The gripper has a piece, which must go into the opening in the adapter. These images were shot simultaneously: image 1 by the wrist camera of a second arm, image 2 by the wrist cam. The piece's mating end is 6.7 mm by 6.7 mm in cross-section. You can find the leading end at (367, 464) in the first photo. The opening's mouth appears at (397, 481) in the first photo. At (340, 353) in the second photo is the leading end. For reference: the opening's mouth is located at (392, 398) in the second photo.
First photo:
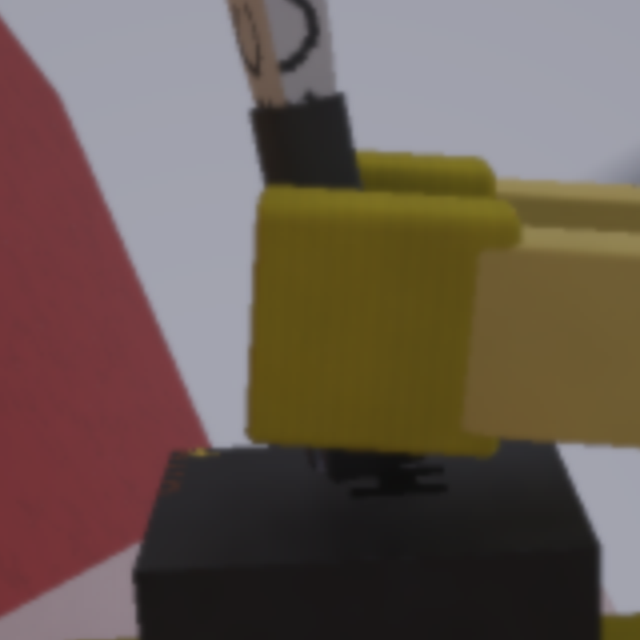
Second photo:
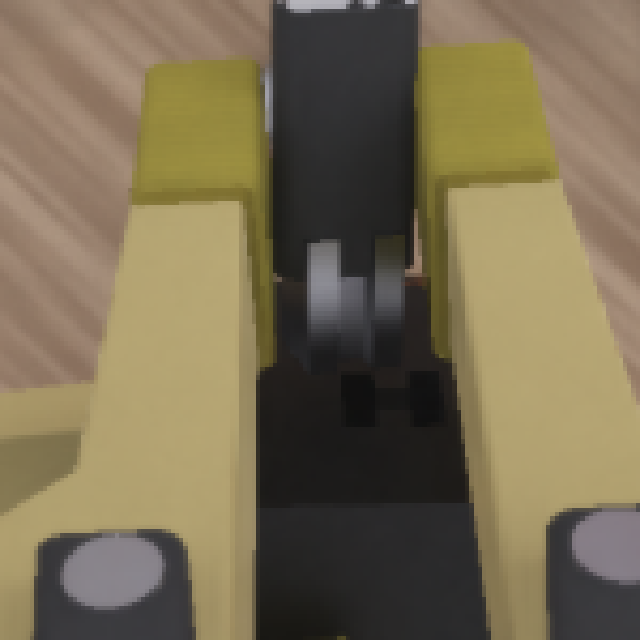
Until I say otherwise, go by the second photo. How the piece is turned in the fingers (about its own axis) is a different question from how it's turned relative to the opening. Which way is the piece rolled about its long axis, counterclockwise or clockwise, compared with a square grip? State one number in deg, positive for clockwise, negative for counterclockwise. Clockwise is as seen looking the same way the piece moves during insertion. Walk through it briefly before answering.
Across its leading end, its midline runs from (294, 358) to (385, 348)
Square in the fingers, that would run from (292, 352) to (388, 354)
So it's rolled about 17° counterclockwise
Answer: -17
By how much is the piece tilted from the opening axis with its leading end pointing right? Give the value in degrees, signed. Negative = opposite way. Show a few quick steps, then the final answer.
Leading end at (340, 353)
20 mm back along its center line: (344, 72)
If it were straight, that would be at (333, 86)
The difference has a component of 11.2 px right
At about 15.2 px/mm, that's 11.2 / 15.2 = 0.7 mm
Its rear end leans asin(0.7 / 20) = 2° that way, so its leading end points left
Answer: -2
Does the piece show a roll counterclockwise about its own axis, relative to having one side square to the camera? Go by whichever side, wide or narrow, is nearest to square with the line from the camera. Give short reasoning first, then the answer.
Across its leading end, its midline runs from (294, 358) to (385, 348)
Square to the camera, that would run from (292, 352) to (388, 354)
So it's rolled about 18° counterclockwise
Answer: yes
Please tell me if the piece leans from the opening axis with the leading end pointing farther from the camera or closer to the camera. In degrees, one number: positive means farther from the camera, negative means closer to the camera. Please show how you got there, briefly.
If it were straight, the piece would be seen about 59° from end-on
It's seen about 68° from end-on
Its rear end leans 68 - 59 = 9° farther from the camera, so its leading end points closer to the camera
Answer: -9
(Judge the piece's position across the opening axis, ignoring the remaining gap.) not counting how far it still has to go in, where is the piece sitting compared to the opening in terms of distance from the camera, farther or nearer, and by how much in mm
farther, 2.1 mm
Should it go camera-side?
Yes.
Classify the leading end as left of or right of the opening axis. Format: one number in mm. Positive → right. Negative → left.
-3.6
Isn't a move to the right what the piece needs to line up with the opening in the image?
Yes
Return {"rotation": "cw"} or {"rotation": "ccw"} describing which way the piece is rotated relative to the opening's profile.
{"rotation": "ccw"}
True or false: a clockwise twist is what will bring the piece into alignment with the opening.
True
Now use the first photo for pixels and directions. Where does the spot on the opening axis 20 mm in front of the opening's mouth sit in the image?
(385, 198)
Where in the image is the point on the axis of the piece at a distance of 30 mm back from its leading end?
(278, 18)
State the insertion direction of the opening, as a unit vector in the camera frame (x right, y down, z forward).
[0.06, 0.93, 0.37]
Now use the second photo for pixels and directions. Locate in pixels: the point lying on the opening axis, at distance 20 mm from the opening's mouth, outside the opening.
(389, 132)
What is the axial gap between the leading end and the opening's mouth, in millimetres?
2.4 mm
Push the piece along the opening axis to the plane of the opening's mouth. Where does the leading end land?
(340, 383)
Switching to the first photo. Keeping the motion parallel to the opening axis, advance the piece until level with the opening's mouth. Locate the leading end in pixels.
(368, 497)
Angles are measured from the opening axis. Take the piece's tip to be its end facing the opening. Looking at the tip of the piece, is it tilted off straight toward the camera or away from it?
Toward
